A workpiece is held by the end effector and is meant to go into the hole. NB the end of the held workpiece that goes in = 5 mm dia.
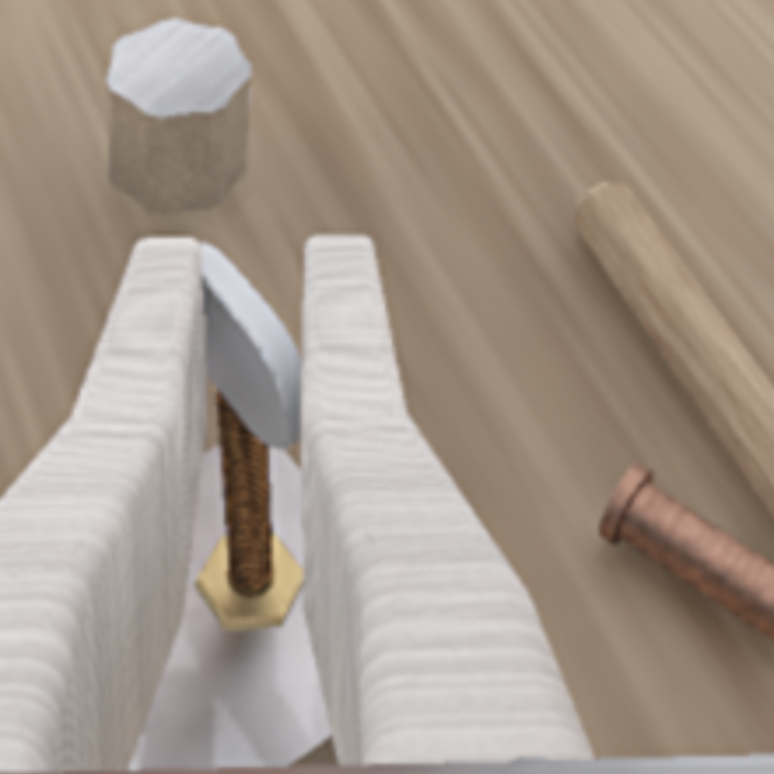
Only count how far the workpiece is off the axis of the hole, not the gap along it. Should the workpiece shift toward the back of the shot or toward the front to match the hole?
Toward the back

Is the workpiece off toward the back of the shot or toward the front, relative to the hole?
Toward the front

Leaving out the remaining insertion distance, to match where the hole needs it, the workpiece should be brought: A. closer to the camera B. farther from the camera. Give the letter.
B

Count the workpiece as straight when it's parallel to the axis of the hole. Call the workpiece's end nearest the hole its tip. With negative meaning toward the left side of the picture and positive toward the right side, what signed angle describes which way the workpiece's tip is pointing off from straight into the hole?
+3.5°

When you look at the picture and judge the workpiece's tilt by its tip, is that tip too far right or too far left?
The tip is too far right.

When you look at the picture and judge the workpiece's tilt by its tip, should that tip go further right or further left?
The tip should go further left.
